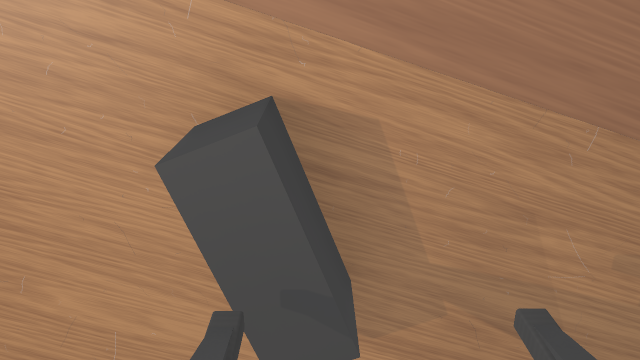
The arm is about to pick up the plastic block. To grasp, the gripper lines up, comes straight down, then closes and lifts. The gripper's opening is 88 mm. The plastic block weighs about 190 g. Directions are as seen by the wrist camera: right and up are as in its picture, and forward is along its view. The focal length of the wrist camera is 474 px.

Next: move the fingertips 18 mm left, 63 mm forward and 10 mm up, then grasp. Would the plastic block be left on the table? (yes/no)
no
